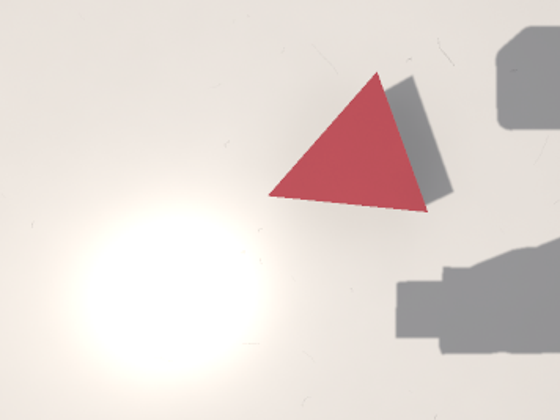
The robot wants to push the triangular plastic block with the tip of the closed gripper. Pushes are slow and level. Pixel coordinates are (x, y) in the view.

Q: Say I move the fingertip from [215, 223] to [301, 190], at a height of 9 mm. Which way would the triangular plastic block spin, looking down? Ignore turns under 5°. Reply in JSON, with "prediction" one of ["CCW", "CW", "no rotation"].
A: {"prediction": "no rotation"}
